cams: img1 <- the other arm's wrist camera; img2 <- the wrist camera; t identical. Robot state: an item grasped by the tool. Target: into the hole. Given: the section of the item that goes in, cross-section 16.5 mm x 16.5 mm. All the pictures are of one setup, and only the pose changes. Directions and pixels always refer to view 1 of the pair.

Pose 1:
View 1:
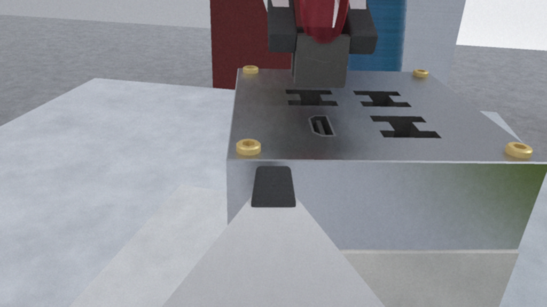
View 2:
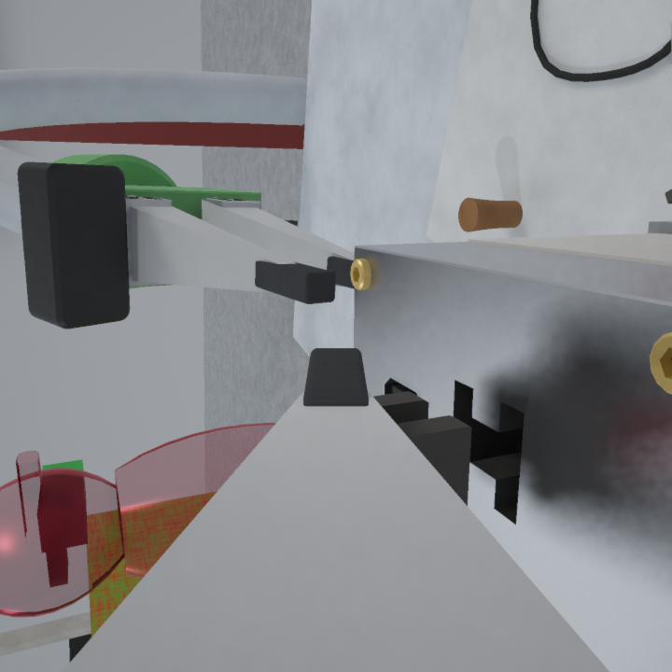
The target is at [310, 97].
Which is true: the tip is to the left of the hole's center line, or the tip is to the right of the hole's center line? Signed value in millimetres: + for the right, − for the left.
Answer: 2
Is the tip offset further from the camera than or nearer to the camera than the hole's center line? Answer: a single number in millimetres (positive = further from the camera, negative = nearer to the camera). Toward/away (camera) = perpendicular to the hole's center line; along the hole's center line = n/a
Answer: -2
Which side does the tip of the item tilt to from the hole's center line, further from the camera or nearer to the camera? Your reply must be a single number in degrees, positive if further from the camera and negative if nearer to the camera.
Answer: 0
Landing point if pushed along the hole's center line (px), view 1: [314, 99]

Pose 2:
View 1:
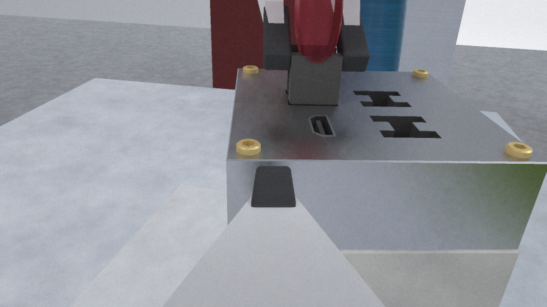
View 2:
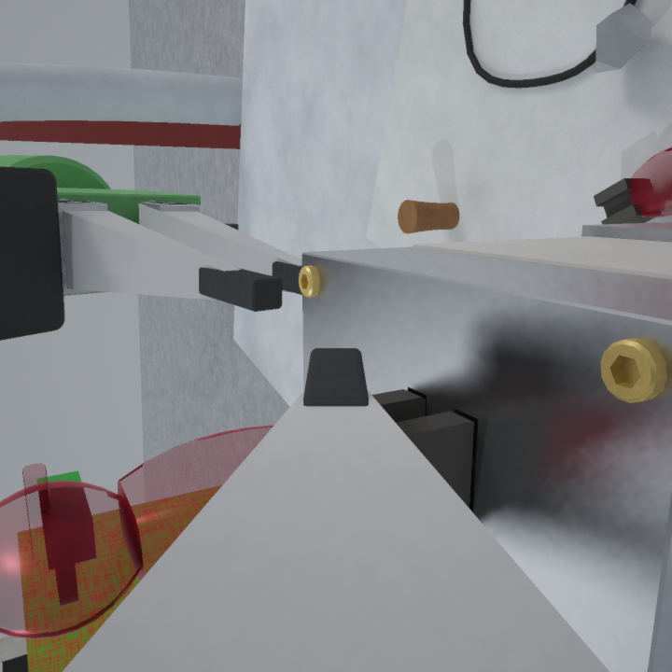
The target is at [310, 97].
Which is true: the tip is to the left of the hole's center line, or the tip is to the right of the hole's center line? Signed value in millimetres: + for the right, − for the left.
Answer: 0
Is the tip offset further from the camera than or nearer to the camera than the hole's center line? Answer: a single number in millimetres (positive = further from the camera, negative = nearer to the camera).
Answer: 0
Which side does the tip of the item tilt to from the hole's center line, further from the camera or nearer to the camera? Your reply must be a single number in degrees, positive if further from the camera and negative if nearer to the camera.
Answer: 0
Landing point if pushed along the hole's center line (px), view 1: [310, 97]

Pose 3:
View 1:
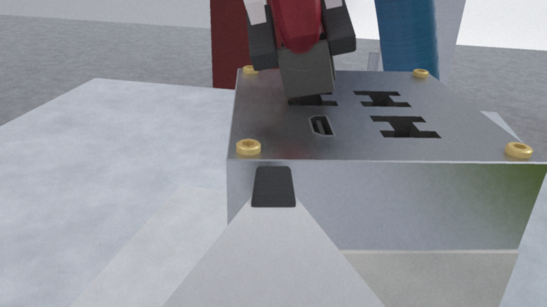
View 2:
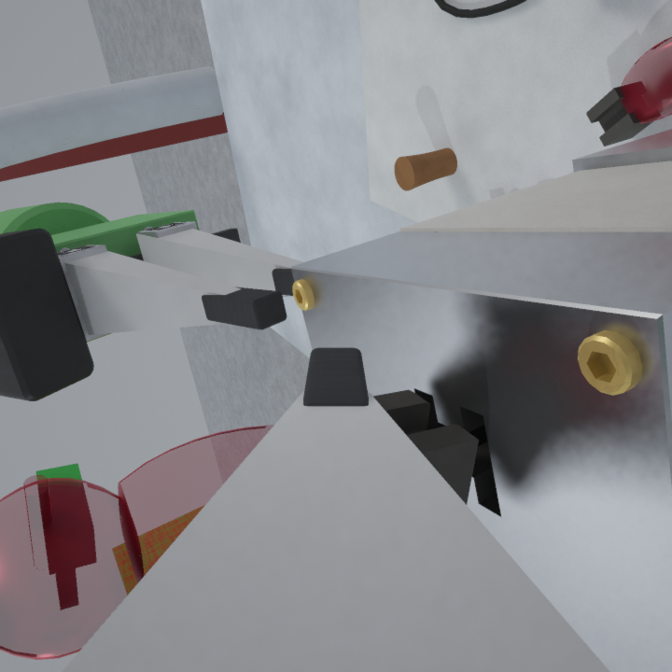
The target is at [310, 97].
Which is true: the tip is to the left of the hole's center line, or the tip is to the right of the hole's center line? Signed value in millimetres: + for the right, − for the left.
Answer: 0
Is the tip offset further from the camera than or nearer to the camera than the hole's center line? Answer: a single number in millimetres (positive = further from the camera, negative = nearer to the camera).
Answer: 0
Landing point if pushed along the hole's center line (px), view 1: [310, 97]

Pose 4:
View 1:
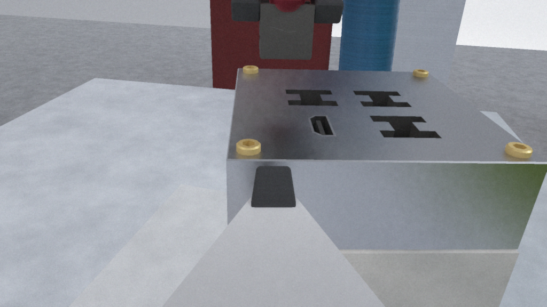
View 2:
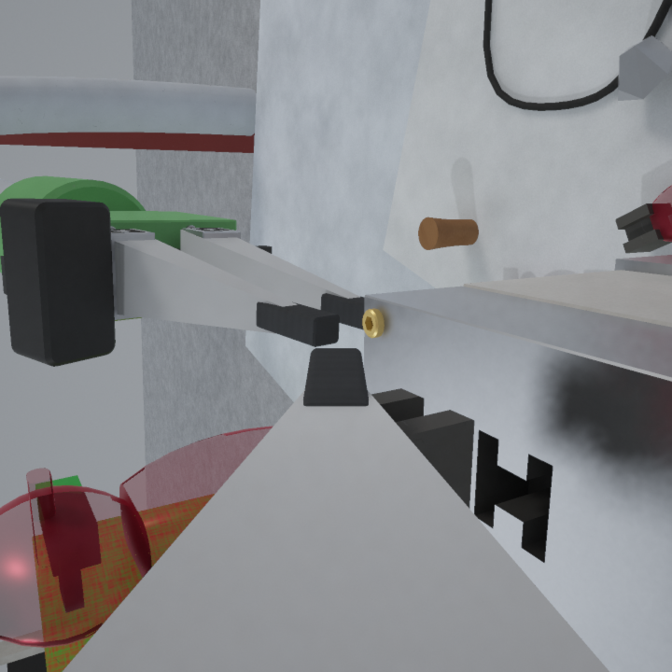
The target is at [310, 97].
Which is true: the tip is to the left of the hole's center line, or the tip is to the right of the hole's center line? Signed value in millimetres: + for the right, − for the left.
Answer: -10
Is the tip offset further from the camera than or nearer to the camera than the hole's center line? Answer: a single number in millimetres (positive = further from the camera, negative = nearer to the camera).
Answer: -2
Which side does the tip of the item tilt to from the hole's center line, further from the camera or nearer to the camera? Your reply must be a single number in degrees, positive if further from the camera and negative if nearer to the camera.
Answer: -2
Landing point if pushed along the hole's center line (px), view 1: [282, 97]

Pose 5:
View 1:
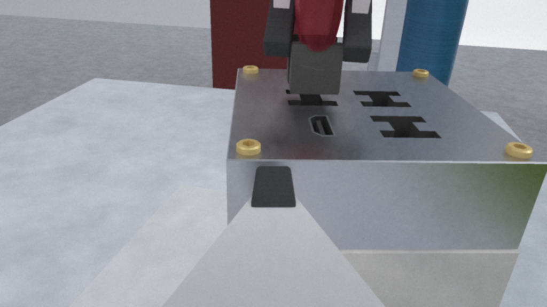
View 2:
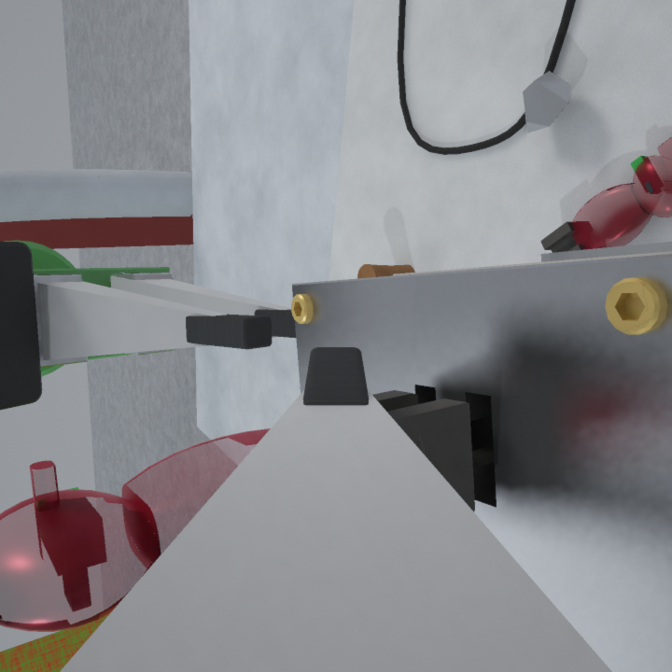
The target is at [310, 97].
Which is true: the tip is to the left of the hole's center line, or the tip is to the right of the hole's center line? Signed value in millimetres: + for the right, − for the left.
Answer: 0
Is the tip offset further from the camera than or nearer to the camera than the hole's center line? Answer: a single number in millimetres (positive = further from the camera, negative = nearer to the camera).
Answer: 0
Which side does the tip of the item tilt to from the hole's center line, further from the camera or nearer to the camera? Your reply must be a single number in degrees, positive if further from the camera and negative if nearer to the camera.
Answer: 0
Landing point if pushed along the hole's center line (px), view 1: [310, 97]

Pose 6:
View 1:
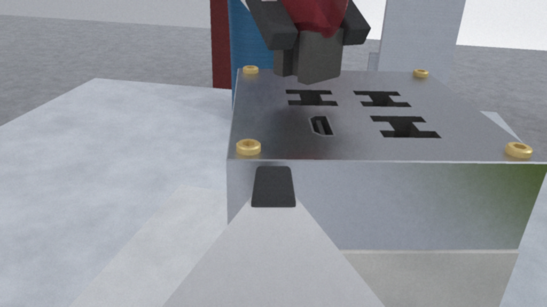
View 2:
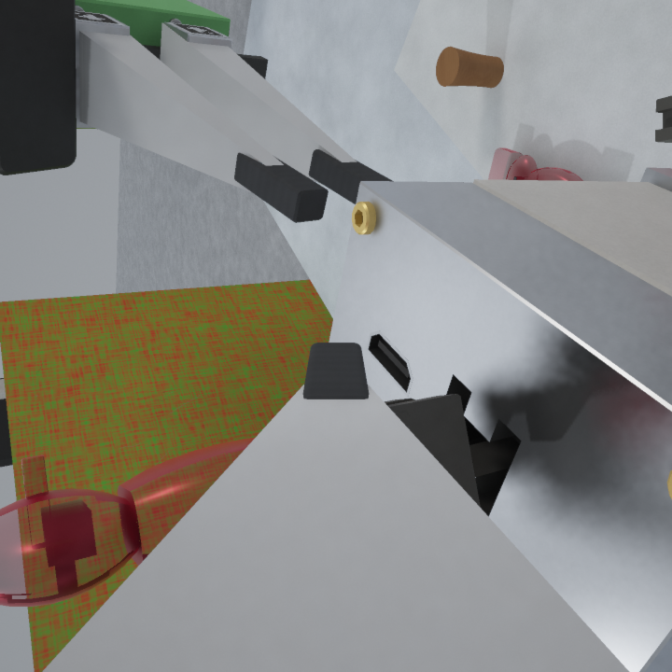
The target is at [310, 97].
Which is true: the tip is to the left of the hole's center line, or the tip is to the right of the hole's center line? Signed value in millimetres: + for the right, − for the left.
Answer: -2
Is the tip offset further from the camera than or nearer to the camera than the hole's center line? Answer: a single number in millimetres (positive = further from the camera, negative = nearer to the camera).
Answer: 0
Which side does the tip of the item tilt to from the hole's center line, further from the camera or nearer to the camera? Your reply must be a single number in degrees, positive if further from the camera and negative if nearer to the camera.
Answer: 0
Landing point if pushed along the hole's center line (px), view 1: [305, 96]
